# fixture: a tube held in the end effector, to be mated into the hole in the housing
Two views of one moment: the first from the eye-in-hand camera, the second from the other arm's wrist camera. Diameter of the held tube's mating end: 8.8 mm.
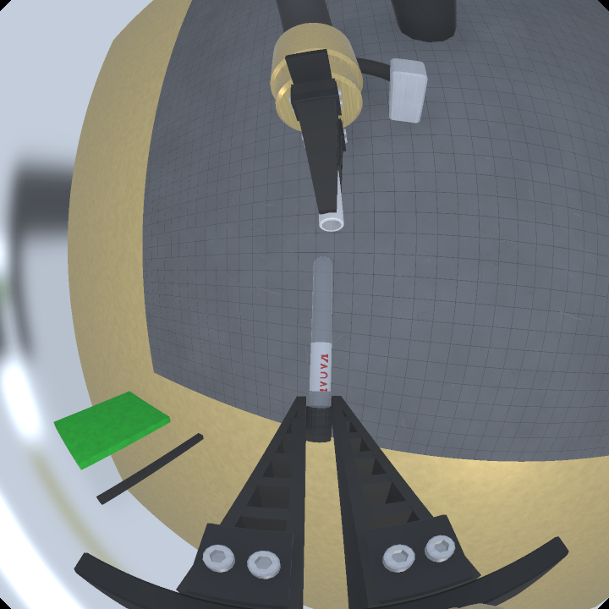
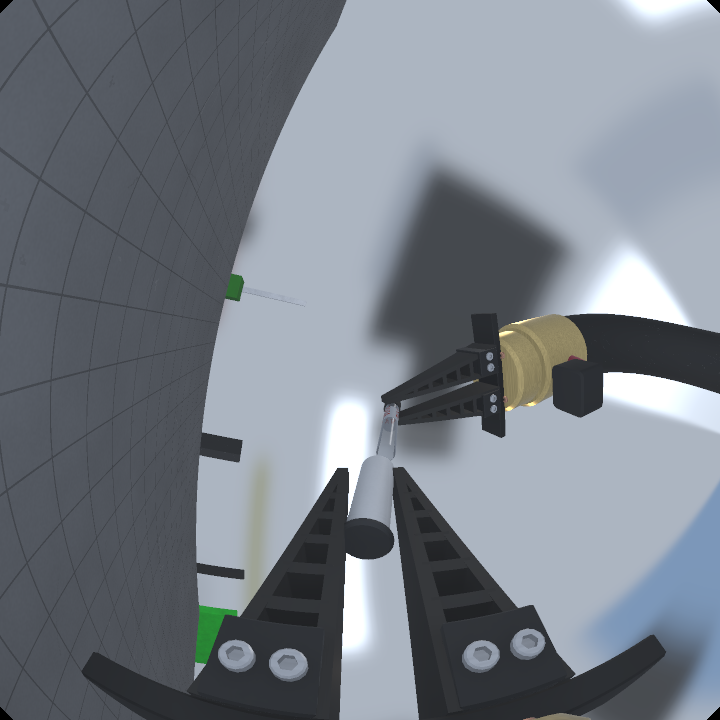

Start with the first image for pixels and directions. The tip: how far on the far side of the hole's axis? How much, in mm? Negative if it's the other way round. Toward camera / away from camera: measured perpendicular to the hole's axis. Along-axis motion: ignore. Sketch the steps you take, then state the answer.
The first image: tip at (323, 257), hole at (331, 225)
The second image: tip at (385, 456), hole at (377, 469)
Let g be the gap along the axis, d the offset away from the first image's camera, and s the offset to the right in the first image
s ≈ -4.9 mm
In the first image it looks 14.9 mm out along the axis: 0.84 g + 0.55 d + 0.01 s = 14.9
In the second image it looks 2.3 mm across the axis (right is positive): -0.98 d - 0.21 s = 2.3
Solving: g = 18.6 mm, d = -1.3 mm
Answer: -1.3
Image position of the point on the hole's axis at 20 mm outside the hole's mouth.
(333, 260)
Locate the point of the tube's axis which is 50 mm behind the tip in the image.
(320, 366)
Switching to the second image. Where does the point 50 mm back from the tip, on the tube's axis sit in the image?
(390, 418)
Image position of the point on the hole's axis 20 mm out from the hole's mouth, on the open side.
(381, 445)
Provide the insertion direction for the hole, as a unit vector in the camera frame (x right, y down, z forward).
[-0.14, 0.20, -0.97]
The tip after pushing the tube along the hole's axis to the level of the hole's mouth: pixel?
(382, 479)
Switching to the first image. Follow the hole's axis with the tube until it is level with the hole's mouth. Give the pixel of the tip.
(321, 224)
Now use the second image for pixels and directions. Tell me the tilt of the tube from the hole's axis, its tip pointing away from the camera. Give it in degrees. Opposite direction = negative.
-2
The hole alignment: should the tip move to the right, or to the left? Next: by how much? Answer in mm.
Left, 2.2 mm
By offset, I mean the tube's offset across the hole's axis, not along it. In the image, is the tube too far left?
No
